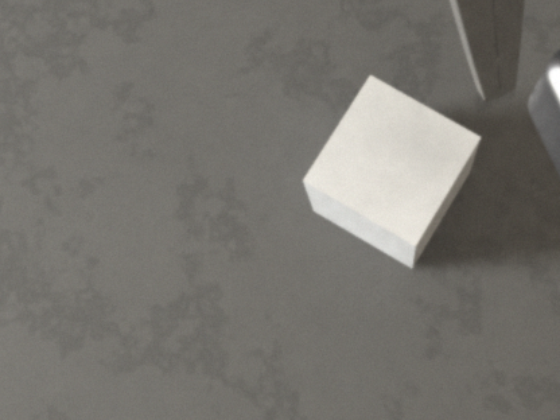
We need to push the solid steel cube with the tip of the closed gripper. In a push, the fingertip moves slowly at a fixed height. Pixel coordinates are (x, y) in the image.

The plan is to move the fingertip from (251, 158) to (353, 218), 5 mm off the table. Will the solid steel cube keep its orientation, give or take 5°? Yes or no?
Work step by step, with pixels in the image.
In the image, it goes mostly right.
The center of mass is at (392, 176). Projected to the push's height, it's at (392, 188).
The push's line passes below the center of mass.
Pushing right, below the center of mass, turns it counterclockwise.
Answer: No
